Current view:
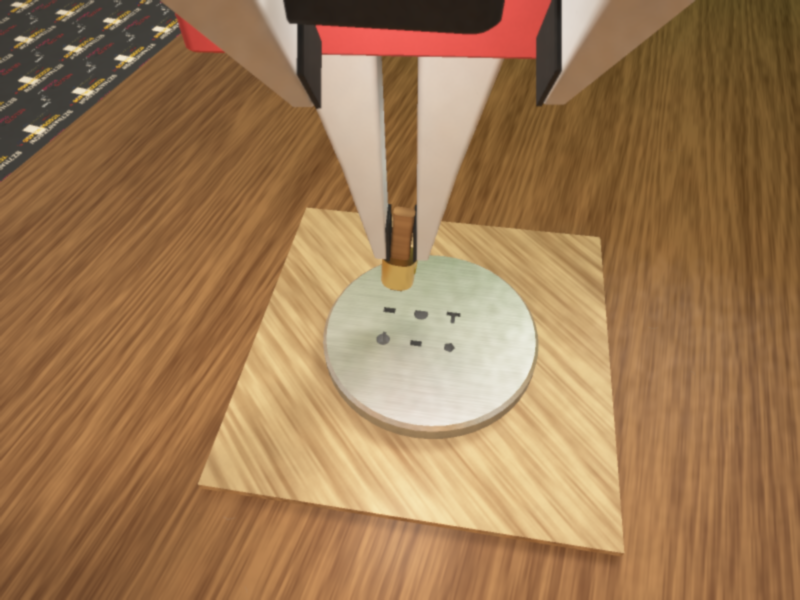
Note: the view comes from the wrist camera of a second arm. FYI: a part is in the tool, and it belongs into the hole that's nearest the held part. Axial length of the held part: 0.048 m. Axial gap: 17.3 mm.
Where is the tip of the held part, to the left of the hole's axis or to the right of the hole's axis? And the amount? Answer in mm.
3.7 mm right
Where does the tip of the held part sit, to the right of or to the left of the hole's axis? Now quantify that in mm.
3.7 mm right
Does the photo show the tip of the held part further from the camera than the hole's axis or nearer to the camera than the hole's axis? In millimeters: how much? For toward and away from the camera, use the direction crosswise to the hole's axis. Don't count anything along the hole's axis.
0.8 mm nearer
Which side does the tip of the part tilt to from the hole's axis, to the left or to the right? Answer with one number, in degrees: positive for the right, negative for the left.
-5
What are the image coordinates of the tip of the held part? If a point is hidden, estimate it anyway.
(396, 288)
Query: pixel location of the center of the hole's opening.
(389, 310)
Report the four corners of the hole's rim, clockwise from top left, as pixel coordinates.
(384, 307), (396, 308), (394, 313), (383, 312)
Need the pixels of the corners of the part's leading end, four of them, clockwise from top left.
(390, 285), (402, 286), (402, 291), (389, 289)
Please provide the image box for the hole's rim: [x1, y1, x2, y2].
[383, 307, 396, 313]
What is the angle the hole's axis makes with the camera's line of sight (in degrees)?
38
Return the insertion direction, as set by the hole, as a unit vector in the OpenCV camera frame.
[0.02, 0.63, 0.78]
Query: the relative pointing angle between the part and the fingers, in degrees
5
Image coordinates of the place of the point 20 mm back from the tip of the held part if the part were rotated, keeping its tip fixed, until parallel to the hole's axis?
(395, 258)
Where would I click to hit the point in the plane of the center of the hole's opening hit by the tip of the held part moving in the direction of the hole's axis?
(397, 311)
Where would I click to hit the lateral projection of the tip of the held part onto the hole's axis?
(388, 287)
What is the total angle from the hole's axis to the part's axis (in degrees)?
5
